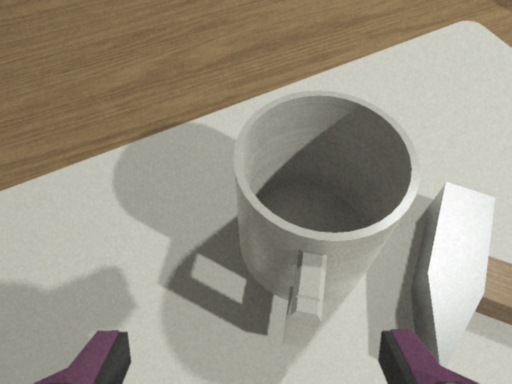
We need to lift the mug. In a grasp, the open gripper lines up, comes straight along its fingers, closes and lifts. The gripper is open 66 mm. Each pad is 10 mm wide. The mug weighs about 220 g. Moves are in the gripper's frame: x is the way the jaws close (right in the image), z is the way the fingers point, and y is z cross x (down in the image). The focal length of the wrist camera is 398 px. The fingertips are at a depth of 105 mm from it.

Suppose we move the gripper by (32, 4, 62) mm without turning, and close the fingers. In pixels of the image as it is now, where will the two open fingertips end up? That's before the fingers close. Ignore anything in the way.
(251, 252) and (409, 251)

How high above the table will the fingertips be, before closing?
74 mm

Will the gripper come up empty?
No

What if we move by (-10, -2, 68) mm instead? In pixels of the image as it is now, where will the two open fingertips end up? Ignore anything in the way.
(152, 234) and (307, 233)
